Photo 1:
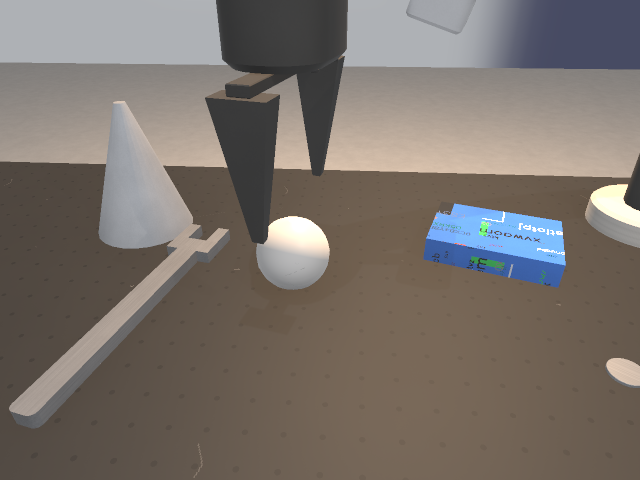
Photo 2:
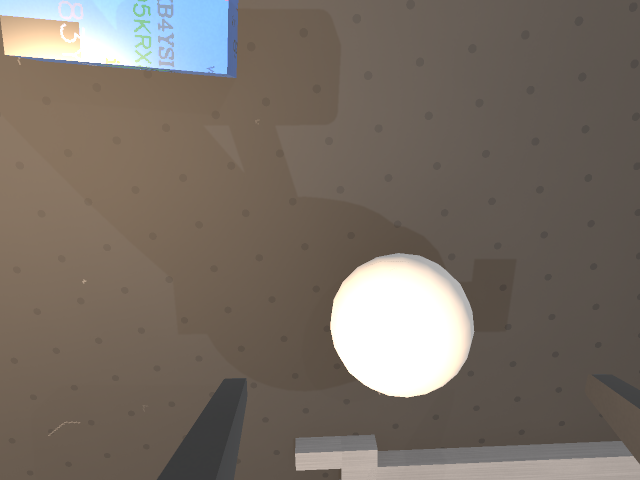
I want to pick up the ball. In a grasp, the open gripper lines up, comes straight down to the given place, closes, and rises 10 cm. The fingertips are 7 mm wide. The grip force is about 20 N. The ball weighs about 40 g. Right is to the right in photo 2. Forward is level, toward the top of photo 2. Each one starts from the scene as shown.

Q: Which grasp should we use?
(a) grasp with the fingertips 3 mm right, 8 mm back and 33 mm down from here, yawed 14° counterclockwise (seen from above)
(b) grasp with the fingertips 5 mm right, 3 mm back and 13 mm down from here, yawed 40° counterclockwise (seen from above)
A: (a)
